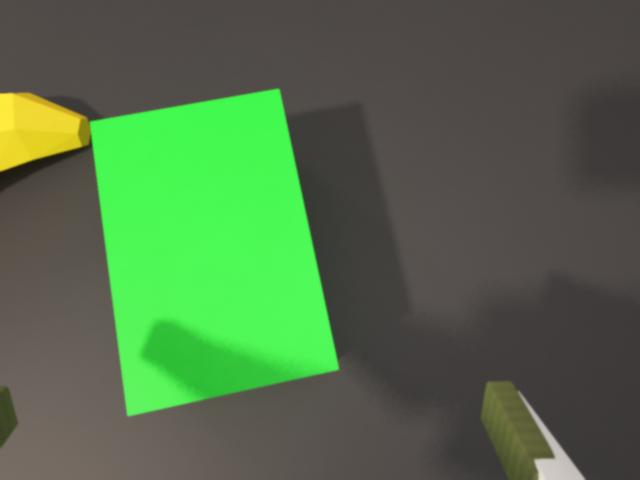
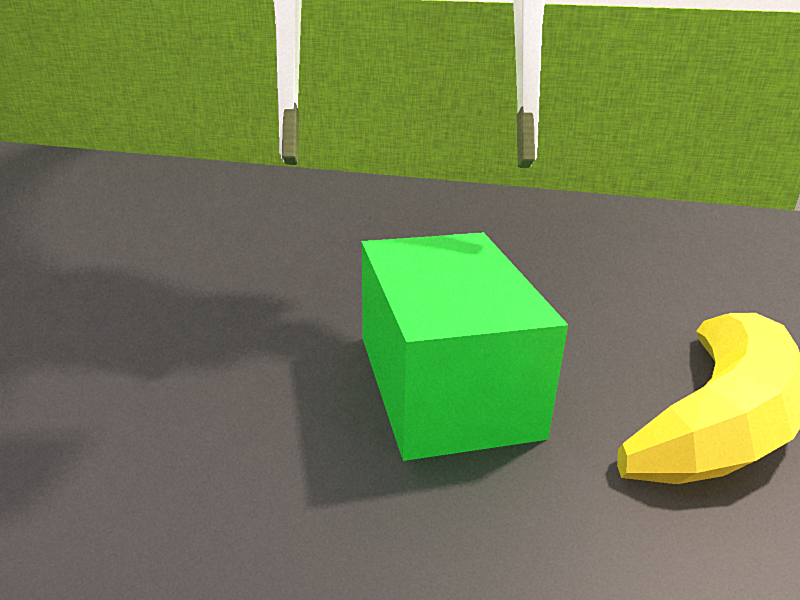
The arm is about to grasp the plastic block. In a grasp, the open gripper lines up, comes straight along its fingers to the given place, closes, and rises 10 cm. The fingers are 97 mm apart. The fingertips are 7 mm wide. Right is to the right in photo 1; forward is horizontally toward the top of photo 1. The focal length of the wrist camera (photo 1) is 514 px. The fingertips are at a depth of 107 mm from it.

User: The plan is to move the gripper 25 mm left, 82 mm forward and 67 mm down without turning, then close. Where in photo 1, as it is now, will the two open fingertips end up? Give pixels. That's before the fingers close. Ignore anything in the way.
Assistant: (74, 152) and (339, 154)

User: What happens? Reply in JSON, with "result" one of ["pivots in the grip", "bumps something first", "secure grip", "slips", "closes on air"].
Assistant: {"result": "secure grip"}
